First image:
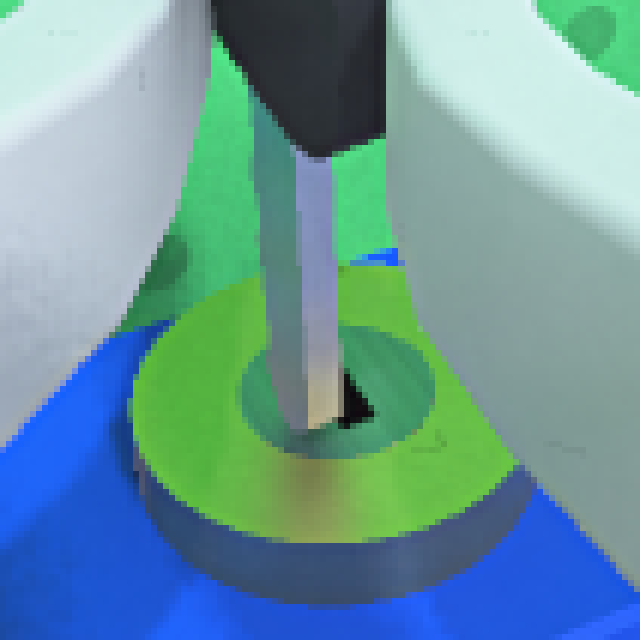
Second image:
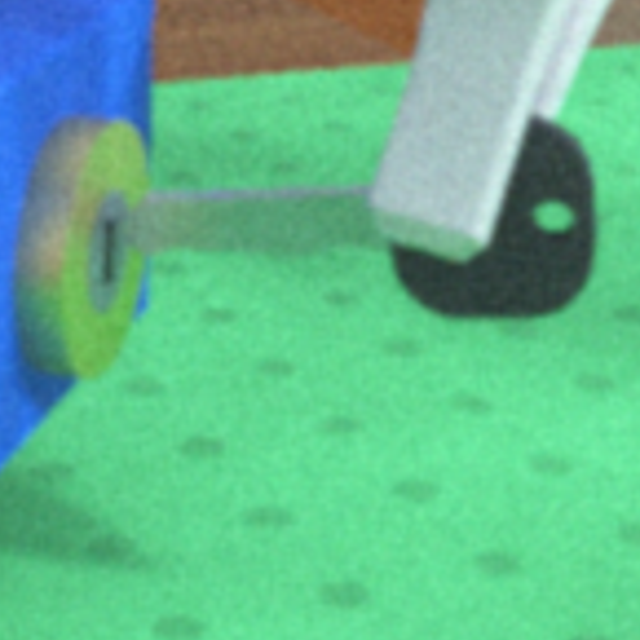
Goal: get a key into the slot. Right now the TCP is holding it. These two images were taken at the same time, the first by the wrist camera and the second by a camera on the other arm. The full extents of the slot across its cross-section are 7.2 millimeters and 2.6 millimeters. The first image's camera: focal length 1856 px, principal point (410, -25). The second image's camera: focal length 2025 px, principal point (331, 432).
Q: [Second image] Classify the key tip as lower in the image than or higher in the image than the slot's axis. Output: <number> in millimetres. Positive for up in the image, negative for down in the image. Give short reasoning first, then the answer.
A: Tip at (122, 228), slot at (108, 251)
Gap along the axis ≈ 0.4 mm
Pushed straight in, it lands at (118, 228)
Its miss has a component of 24.0 px up in the image
Scale that way ≈ 9.69 px/mm
Offset = 24.0 / 9.69 = 2.5 mm
Final answer: +2.5
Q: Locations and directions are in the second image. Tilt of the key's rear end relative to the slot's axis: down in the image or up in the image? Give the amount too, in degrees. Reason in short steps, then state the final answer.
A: Tip at (122, 228)
30 mm back along its center line: (406, 221)
If it were straight, that would be at (403, 268)
The difference has a component of 47.3 px up in the image
At about 9.94 px/mm, that's 47.3 / 9.94 = 4.8 mm
Its rear end leans asin(4.8 / 30) = 9° that way, so its tip points down in the image
Final answer: Up, 9°
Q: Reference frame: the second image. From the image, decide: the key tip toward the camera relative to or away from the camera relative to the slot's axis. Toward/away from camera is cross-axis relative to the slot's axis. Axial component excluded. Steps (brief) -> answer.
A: The second image: tip at (122, 228), slot at (108, 251)
The first image: tip at (302, 413), slot at (336, 389)
Let g be the gap along the axis, d the offset away from the second image's camera, and s the offset downward in the second image
s ≈ -2.5 mm
In the second image it looks 1.1 mm out along the axis: 0.95 g + 0.31 d = 1.1
In the first image it looks -2.2 mm across the axis (right is positive): -1.0 d - 0.03 s = -2.2
Solving: g = 0.4 mm, d = 2.3 mm
Final answer: Away
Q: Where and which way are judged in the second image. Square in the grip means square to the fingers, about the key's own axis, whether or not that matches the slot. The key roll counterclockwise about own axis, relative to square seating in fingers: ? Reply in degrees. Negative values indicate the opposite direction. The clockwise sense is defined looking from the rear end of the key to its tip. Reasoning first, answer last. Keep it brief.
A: Across its tip, its midline runs from (120, 219) to (123, 238)
Square in the fingers, that would run from (122, 219) to (122, 238)
So it's rolled about 29° counterclockwise
Final answer: +29
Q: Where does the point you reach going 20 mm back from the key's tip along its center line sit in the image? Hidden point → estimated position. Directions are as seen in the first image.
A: (290, 193)
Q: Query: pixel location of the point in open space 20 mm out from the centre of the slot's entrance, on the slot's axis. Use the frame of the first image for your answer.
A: (326, 136)
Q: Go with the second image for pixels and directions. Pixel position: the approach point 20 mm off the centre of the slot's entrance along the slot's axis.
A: (296, 278)
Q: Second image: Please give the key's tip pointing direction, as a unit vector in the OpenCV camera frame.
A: [-0.98, 0.01, 0.20]
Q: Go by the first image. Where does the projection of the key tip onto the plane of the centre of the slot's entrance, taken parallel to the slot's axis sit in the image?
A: (303, 418)
